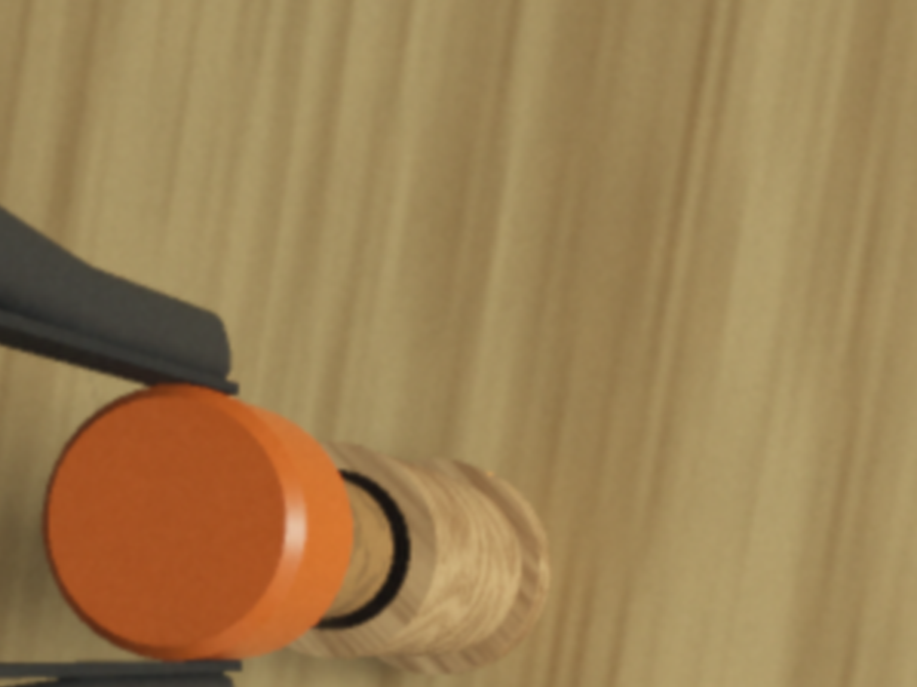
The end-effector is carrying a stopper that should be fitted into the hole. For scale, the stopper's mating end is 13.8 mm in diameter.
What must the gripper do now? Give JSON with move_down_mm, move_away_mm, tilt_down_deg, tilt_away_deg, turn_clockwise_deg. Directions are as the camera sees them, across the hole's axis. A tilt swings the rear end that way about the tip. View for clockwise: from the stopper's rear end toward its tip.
{"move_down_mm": 0.0, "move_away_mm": -0.3, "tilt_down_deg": 0, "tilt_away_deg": 0, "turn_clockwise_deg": 0}
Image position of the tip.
(324, 547)
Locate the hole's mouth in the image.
(332, 549)
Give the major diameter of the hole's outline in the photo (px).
162
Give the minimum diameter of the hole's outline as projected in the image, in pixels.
155
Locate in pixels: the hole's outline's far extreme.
(255, 536)
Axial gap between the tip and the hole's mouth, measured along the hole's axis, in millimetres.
1.3 mm
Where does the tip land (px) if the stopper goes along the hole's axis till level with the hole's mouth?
(329, 548)
